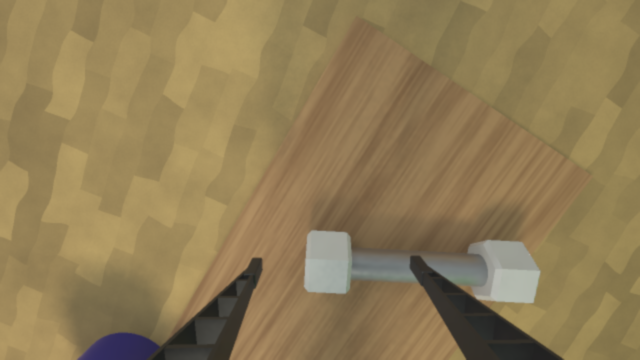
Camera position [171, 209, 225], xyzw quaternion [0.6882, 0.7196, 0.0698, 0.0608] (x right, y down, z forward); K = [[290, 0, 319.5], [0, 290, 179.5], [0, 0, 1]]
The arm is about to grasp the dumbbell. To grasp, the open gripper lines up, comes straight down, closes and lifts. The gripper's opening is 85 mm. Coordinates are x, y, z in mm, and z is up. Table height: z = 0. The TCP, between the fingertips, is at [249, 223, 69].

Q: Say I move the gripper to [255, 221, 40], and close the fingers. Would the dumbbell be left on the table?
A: Yes.

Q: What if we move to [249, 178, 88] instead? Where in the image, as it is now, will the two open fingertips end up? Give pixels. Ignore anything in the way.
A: [167, 278] and [334, 275]

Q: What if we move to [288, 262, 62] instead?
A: [326, 320] and [461, 318]

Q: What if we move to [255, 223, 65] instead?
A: [264, 269] and [406, 268]

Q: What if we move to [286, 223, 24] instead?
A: [273, 282] and [385, 281]
